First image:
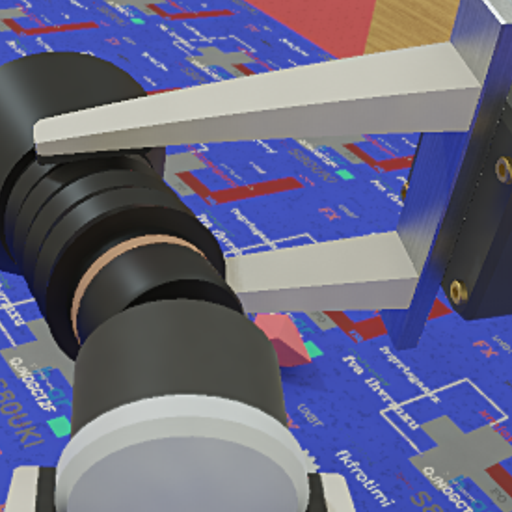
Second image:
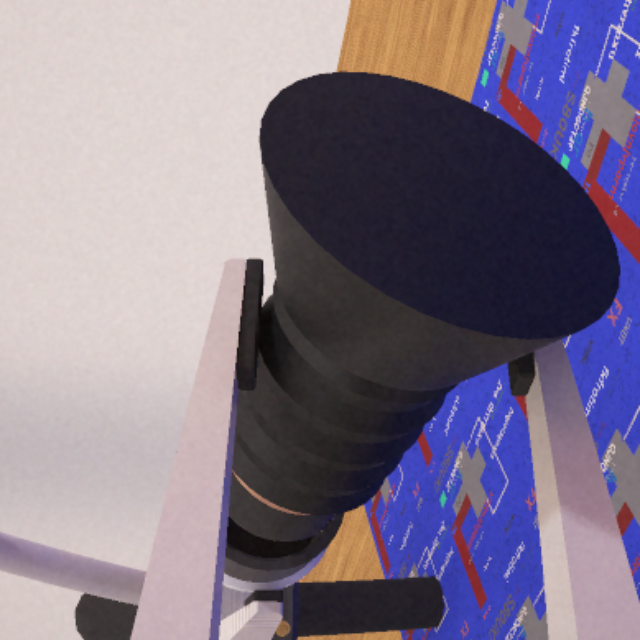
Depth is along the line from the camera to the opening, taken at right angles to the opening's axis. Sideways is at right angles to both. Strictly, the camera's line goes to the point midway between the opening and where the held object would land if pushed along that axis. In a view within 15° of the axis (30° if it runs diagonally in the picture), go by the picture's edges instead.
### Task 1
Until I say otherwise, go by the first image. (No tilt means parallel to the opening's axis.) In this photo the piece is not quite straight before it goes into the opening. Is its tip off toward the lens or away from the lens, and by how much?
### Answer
Toward the lens, 8.6°

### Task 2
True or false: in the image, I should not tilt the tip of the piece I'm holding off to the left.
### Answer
False

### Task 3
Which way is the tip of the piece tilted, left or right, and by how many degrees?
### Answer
Right, 19.2 degrees

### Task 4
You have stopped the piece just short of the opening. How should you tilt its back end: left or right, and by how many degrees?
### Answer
Right, 19.2°
